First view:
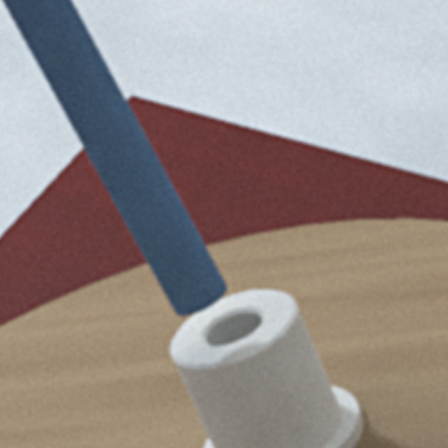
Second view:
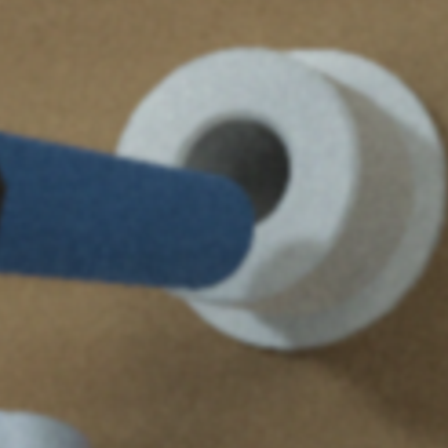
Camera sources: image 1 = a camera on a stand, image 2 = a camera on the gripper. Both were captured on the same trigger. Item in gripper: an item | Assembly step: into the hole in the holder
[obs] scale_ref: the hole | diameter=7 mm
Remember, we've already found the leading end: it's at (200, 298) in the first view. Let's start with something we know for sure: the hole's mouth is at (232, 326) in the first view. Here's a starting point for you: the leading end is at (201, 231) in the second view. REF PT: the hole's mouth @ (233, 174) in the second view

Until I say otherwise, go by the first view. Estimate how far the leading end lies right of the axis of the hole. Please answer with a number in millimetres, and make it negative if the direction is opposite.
-2.0

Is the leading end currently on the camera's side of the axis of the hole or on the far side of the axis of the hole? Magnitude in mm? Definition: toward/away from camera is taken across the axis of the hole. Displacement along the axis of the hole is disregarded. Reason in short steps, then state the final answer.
The first view: leading end at (200, 298), hole at (232, 326)
The second view: leading end at (201, 231), hole at (233, 174)
Let g be the gap along the axis, d the offset away from the first view's camera, and s the offset to the right in the first view
s ≈ -2.0 mm
In the first view it looks 4.3 mm out along the axis: 0.89 g + 0.46 d = 4.3
In the second view it looks 0.6 mm out along the axis: 0.3 g + 0.77 d - 0.57 s = 0.6
Solving: g = 6.5 mm, d = -3.2 mm
Final answer: Camera's side, 3.2 mm

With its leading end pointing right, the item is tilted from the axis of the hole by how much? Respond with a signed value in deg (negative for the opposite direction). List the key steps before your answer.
Leading end at (200, 298)
30 mm back along its center line: (79, 76)
If it were straight, that would be at (100, 70)
The difference has a component of 22.2 px left
At about 9.27 px/mm, that's 22.2 / 9.27 = 2.4 mm
Its rear end leans asin(2.4 / 30) = 5° that way, so its leading end points right
Final answer: 5

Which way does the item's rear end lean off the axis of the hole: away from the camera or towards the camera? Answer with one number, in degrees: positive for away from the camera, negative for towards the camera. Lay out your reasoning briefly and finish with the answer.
If it were straight, the item would be seen about 63° from end-on
It's seen about 66° from end-on
Its rear end leans 66 - 63 = 3° away from the camera, so its leading end points towards the camera
Final answer: 3
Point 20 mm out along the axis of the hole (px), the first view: (168, 180)
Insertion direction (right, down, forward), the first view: [0.37, 0.84, 0.39]
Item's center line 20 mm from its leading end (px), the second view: (49, 210)
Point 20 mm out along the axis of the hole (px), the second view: (127, 140)
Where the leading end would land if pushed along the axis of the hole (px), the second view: (233, 239)
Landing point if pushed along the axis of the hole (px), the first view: (221, 345)

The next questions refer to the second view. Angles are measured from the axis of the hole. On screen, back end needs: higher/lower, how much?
Higher, 2°
